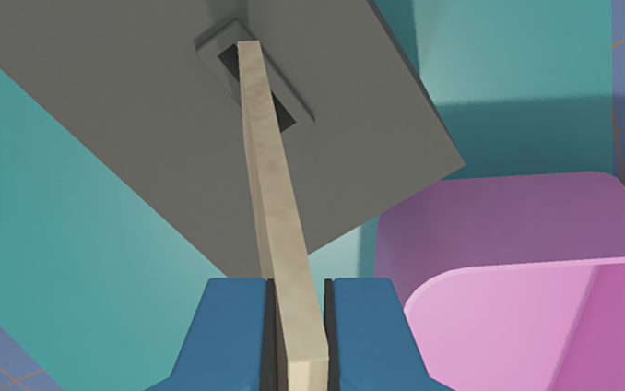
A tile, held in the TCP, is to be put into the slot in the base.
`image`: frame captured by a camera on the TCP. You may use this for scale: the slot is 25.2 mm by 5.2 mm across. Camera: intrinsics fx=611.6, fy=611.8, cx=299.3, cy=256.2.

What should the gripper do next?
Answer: Tilt the tile's back end 4° to the left, pivoting on its leading end. Turn it 35° anticlockwise, as seen from its back end. Move the tile 1.8 mm to the right and 2.9 mm further from the camera. Then guide it straight in.
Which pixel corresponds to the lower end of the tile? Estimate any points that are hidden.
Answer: (251, 93)
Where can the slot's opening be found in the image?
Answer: (258, 90)
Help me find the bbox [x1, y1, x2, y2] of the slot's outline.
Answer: [216, 43, 296, 133]
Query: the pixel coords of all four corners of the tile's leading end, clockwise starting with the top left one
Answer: (237, 41), (259, 40), (262, 139), (243, 141)
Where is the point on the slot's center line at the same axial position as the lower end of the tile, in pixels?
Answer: (259, 104)
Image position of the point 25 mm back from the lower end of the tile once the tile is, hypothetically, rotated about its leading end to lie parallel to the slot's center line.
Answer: (252, 148)
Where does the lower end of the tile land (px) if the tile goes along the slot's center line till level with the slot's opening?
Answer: (250, 79)
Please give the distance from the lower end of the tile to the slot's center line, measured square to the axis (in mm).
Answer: 3.4
